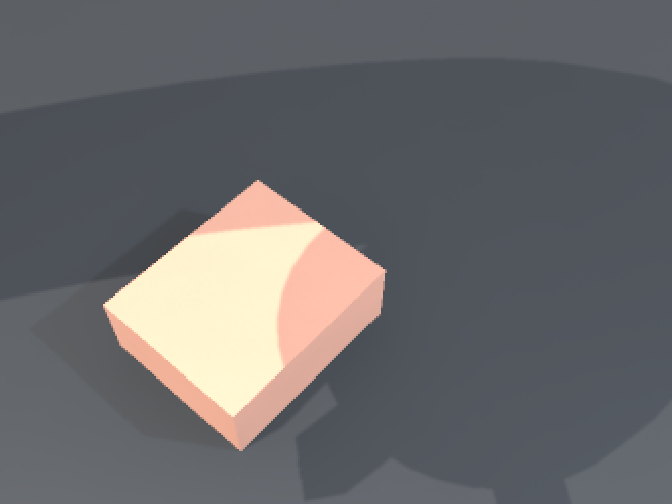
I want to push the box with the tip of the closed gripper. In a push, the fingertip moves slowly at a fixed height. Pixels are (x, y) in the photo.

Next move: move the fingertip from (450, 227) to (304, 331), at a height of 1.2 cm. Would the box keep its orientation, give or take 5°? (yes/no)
no
